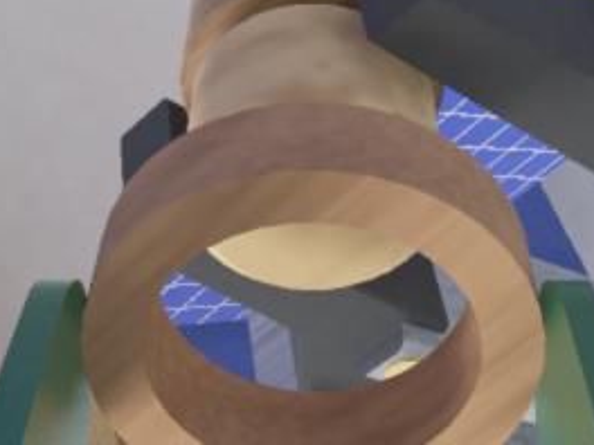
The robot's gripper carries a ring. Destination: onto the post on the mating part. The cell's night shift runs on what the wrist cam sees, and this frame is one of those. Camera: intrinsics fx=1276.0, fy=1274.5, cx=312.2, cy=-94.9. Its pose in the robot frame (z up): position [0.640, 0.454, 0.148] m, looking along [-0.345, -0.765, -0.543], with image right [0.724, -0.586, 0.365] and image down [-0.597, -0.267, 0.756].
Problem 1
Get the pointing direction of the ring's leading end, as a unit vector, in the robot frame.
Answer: [-0.04, -0.58, -0.82]
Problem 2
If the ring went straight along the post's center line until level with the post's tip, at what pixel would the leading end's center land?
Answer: [313, 194]
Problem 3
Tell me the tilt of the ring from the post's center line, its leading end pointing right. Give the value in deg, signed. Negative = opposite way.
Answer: 1
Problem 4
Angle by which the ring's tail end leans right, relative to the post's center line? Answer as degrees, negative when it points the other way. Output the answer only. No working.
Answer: -1
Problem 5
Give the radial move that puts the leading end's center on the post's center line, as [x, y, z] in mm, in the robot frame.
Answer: [-1.4, -1.1, 0.7]
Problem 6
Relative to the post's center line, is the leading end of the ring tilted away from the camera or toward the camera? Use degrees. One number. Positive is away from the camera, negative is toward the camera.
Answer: 4
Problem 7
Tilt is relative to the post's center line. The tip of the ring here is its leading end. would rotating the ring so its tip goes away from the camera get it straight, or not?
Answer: no
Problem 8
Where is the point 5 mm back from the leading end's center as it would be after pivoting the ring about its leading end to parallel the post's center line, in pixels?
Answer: [313, 326]
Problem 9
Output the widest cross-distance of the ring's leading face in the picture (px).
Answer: 429 px
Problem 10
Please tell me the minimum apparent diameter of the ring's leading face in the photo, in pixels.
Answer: 328 px
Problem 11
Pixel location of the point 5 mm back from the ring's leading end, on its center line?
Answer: [313, 323]
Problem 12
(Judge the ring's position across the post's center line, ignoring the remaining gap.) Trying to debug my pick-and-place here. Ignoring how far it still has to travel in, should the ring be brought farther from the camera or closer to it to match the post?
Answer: Farther
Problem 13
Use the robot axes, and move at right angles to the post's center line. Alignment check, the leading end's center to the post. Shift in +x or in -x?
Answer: -x
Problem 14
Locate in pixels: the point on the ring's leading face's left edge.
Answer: [100, 275]
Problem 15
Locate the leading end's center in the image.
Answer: [313, 277]
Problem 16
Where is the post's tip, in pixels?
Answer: [312, 211]
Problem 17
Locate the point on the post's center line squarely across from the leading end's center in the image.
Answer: [312, 294]
